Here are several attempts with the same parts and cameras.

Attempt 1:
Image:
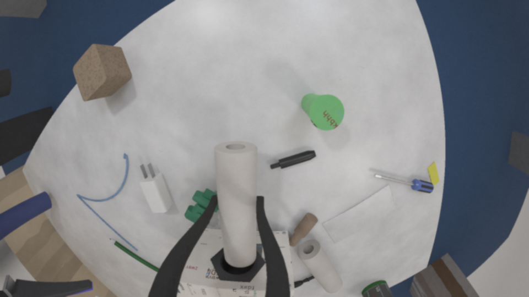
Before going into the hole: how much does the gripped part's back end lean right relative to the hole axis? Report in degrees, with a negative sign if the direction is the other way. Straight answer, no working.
2
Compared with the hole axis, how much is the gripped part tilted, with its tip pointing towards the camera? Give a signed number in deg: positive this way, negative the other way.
1
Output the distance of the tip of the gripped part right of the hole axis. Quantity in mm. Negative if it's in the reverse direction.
4.2
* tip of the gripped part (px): [240, 255]
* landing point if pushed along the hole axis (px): [240, 258]
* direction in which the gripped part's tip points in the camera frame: [-0.03, 0.95, 0.31]

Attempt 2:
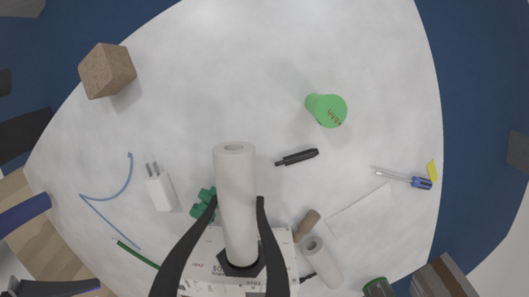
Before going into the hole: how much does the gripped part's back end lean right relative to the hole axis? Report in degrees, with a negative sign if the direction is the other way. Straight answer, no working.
0
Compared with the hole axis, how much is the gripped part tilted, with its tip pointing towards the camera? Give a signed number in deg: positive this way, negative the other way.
0
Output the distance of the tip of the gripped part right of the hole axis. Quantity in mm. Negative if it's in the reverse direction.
0.0
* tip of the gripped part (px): [242, 254]
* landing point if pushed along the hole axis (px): [242, 257]
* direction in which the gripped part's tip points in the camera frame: [0.00, 0.94, 0.33]

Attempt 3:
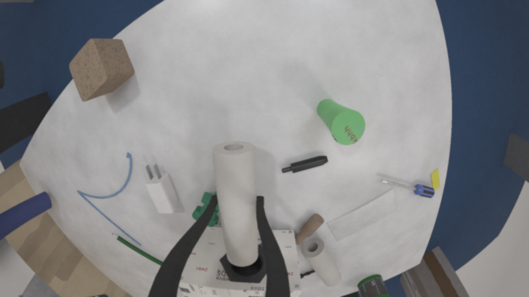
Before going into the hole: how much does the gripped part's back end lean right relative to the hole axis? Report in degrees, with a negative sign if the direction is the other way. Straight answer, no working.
-1
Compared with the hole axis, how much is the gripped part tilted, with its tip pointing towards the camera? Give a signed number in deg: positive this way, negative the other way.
5
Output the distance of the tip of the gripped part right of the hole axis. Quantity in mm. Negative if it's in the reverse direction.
-4.1
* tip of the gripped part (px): [242, 254]
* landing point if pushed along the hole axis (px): [242, 259]
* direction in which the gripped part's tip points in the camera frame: [0.00, 0.94, 0.33]

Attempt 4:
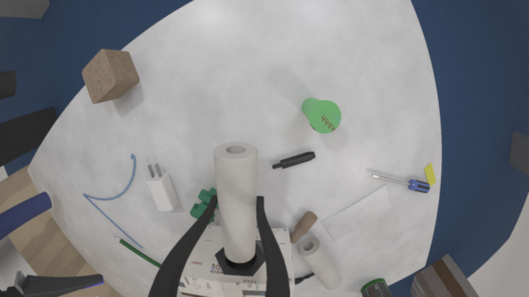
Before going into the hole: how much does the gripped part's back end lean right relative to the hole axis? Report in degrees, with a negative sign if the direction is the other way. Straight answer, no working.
2
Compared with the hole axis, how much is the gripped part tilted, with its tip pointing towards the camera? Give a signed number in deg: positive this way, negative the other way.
-5
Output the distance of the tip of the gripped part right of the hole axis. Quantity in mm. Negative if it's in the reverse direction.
0.0
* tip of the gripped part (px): [239, 250]
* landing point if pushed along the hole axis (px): [240, 256]
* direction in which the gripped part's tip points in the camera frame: [-0.04, 0.91, 0.40]

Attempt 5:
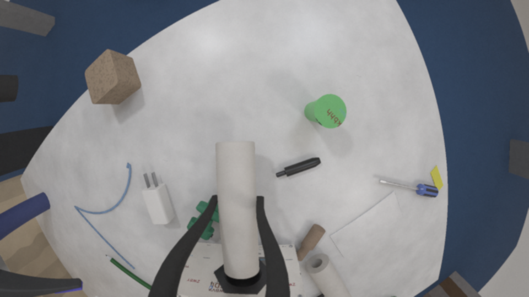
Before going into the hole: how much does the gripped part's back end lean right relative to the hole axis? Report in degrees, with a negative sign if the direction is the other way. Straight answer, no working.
1
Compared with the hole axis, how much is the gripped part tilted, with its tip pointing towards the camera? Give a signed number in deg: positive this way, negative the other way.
10
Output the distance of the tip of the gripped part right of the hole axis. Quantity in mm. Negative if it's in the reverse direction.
-0.6
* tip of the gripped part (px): [241, 269]
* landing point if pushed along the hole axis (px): [242, 275]
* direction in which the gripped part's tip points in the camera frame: [0.03, 1.00, -0.01]

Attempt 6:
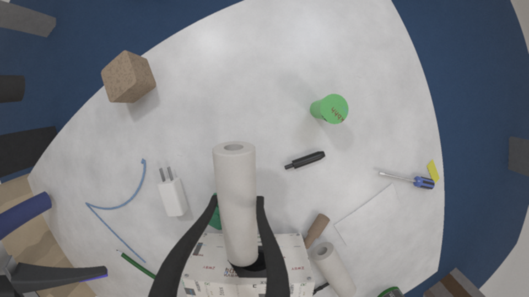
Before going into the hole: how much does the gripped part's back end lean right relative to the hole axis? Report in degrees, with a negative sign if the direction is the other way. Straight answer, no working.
0
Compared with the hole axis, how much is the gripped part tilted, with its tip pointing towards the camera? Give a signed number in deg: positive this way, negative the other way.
-9
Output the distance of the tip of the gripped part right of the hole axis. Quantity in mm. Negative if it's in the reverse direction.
-14.1
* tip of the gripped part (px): [242, 254]
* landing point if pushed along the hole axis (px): [242, 258]
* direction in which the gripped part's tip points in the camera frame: [0.00, 0.94, 0.33]

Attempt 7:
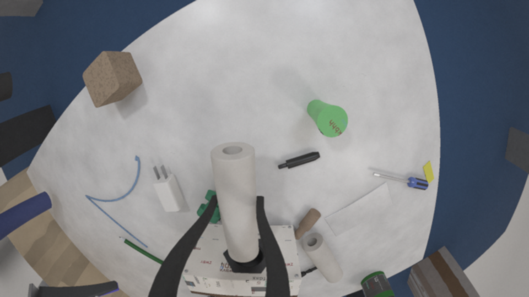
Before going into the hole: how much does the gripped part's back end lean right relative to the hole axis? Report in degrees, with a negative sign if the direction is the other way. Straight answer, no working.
-1
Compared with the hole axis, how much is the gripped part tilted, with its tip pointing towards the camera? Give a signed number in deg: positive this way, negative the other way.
-3
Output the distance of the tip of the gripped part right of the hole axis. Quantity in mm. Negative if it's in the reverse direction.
-5.3
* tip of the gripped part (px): [243, 250]
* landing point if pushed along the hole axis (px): [244, 257]
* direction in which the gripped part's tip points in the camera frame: [0.01, 0.91, 0.42]
